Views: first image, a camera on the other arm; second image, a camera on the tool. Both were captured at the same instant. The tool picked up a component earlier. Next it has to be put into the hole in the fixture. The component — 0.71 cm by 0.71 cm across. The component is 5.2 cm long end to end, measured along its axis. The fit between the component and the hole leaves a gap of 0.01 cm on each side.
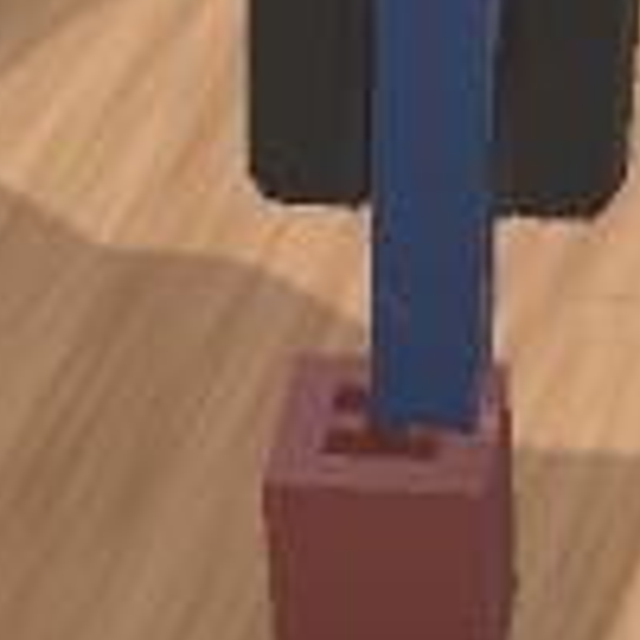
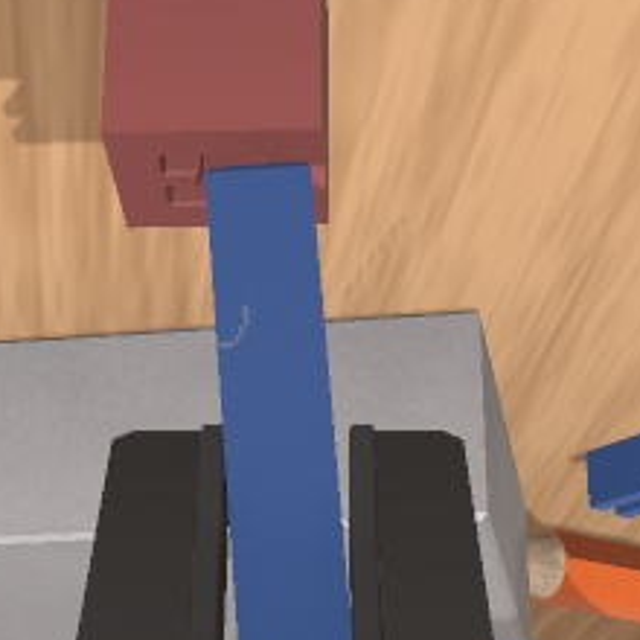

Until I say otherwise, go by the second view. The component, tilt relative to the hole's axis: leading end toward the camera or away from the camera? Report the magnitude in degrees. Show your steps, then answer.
If it were straight, the component would be seen about 63° from end-on
It's seen about 72° from end-on
Its rear end leans 72 - 63 = 9° away from the camera, so its leading end points toward the camera
So: Toward, 9 deg
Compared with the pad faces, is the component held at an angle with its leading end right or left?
Left
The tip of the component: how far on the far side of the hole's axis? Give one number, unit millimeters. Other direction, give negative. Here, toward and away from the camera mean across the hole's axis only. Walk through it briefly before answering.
The second view: leading end at (258, 178), hole at (219, 180)
The first view: leading end at (431, 396), hole at (387, 422)
Let g be the gap along the axis, d the offset away from the second view's camera, and s the offset to the right in the second view
s ≈ 2.6 mm
In the second view it looks -0.2 mm out along the axis: 0.89 g + 0.45 d = -0.2
In the first view it looks 1.6 mm out along the axis: 0.8 g - 0.58 d - 0.15 s = 1.6
Solving: g = 0.9 mm, d = -2.2 mm
So: -2.2
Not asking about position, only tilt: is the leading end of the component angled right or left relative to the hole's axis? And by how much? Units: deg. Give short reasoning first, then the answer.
Leading end at (258, 178)
30 mm back along its center line: (293, 623)
If it were straight, that would be at (252, 611)
The difference has a component of 42.3 px right
At about 15.91 px/mm, that's 42.3 / 15.91 = 2.7 mm
Its rear end leans asin(2.7 / 30) = 5° that way, so its leading end points left
So: Left, 5 deg
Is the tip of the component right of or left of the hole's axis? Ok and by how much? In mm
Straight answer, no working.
Right, 2.6 mm
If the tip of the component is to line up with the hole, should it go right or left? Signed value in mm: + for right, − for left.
-2.6
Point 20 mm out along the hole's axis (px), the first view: (372, 171)
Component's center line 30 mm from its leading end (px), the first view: (439, 56)
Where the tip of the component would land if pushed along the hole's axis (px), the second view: (258, 166)
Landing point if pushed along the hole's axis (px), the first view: (432, 406)
